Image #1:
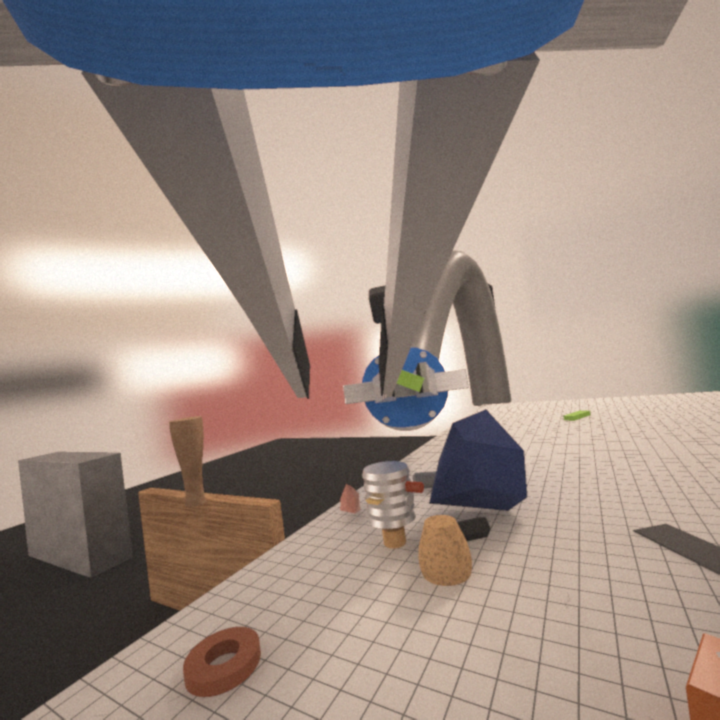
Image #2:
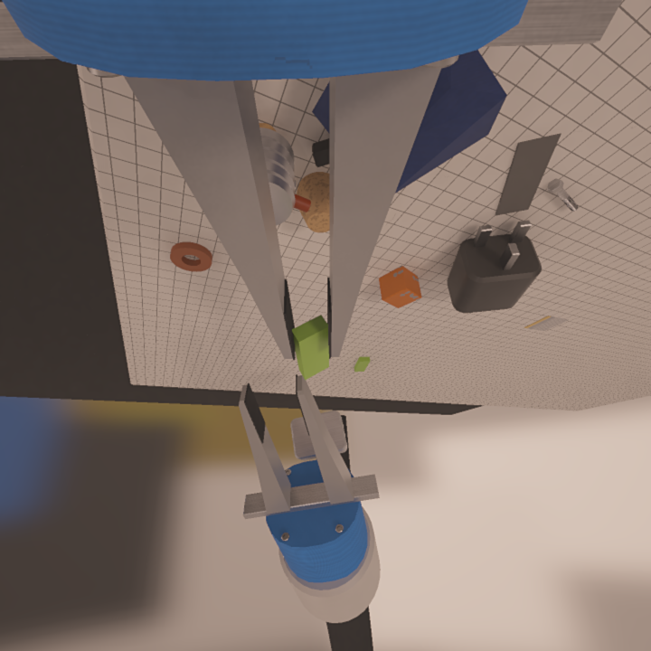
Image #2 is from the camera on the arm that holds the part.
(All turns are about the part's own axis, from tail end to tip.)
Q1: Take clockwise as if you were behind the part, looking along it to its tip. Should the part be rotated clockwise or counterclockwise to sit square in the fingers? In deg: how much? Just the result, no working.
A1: Clockwise, 28°

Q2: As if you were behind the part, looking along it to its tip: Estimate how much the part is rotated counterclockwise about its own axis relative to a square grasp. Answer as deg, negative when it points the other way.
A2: 28

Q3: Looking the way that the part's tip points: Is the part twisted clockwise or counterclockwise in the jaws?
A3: Counterclockwise

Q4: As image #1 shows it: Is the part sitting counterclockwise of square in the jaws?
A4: No
